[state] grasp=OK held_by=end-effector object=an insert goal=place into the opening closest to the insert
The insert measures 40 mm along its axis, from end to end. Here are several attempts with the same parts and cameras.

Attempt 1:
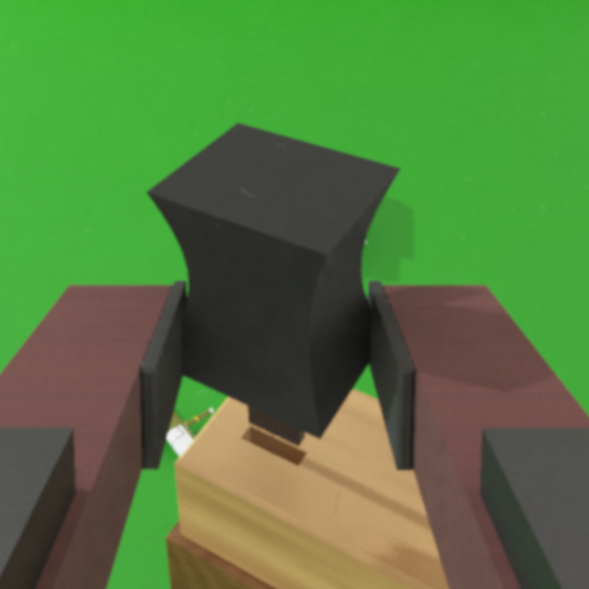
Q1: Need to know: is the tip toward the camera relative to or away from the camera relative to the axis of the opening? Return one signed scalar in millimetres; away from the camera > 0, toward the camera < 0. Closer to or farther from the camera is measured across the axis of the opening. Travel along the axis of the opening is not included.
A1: 0
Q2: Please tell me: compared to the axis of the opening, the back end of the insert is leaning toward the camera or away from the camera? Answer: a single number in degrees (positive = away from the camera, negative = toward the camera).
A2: 0
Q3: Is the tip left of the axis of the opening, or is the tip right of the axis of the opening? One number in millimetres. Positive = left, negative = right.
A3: 0
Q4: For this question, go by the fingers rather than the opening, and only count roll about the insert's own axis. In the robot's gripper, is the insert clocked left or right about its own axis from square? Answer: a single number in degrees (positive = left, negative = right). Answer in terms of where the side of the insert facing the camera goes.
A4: 30
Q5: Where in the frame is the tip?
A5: (276, 431)
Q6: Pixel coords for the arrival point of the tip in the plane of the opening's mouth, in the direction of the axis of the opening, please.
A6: (276, 446)
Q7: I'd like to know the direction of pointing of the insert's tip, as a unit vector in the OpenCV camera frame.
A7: [0.00, 0.88, 0.47]

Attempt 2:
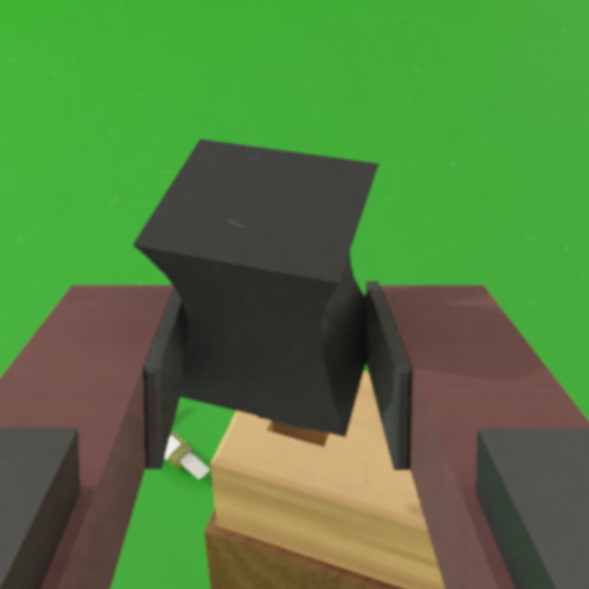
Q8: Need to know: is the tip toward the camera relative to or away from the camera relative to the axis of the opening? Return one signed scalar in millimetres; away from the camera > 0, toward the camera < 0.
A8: -6
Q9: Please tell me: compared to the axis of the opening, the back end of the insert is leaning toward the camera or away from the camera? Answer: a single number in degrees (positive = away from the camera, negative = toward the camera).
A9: -6
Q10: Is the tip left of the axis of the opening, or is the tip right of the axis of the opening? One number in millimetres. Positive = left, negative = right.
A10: 2
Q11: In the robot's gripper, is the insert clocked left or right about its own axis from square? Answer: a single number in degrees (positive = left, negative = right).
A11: 18
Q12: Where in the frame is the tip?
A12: (286, 420)
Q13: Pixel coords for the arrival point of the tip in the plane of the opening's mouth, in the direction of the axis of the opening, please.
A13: (287, 465)
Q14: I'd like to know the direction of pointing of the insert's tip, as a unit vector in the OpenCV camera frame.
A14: [0.08, 0.81, 0.58]
